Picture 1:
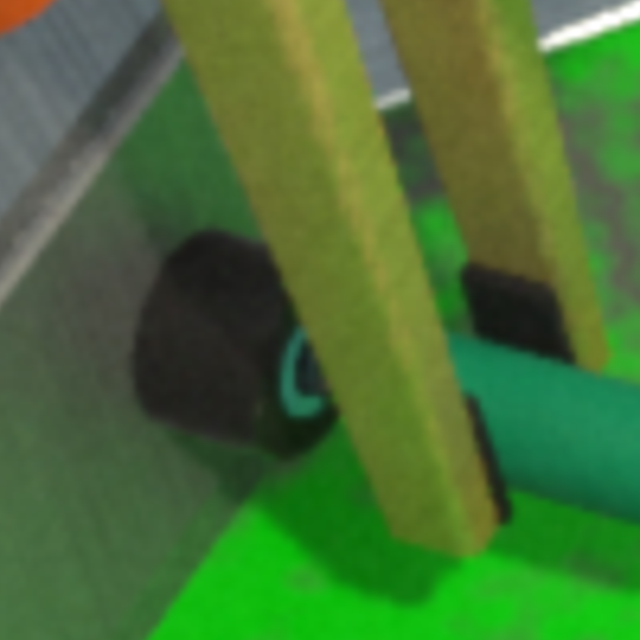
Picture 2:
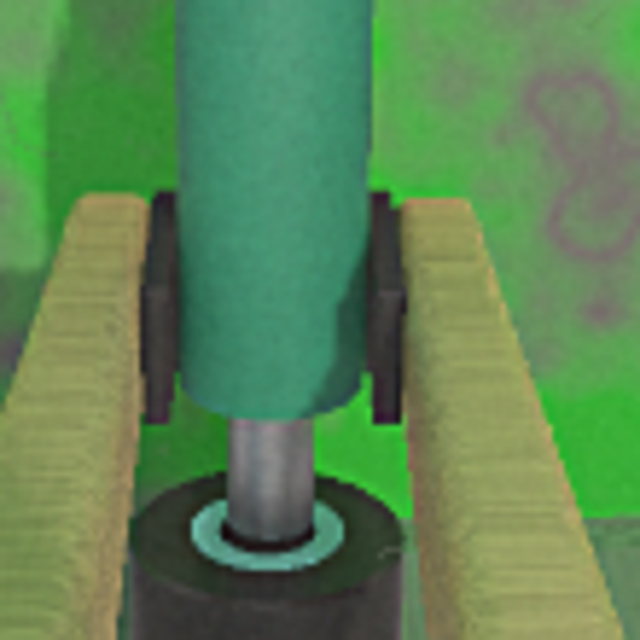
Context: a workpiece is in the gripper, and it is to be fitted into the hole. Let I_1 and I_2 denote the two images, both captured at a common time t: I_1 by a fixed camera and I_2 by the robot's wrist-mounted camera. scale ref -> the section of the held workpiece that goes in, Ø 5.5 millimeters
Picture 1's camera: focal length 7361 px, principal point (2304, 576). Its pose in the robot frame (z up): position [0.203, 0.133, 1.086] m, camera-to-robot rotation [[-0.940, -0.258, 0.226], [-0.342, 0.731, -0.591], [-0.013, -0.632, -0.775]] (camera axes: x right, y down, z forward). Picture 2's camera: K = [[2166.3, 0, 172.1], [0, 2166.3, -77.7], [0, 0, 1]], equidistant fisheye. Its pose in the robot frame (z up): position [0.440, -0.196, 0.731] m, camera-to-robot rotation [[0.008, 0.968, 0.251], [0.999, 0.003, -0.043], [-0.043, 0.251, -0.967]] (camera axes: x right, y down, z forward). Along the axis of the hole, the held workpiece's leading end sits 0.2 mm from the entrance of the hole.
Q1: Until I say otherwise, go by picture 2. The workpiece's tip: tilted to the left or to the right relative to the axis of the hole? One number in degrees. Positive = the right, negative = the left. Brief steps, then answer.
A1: Tip at (269, 528)
30 mm back along its center line: (274, 89)
If it were straight, that would be at (274, 88)
The difference has a component of 0.1 px to the right
At about 16.96 px/mm, that's 0.1 / 16.96 = 0.0 mm
Its tail end leans asin(0.0 / 30) = 0° that way
So: 0
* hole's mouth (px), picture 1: (313, 362)
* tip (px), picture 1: (313, 363)
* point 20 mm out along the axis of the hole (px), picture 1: (519, 421)
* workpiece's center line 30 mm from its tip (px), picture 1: (623, 450)
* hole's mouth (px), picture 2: (267, 530)
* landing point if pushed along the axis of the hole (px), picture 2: (269, 531)
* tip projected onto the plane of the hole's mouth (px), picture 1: (312, 363)
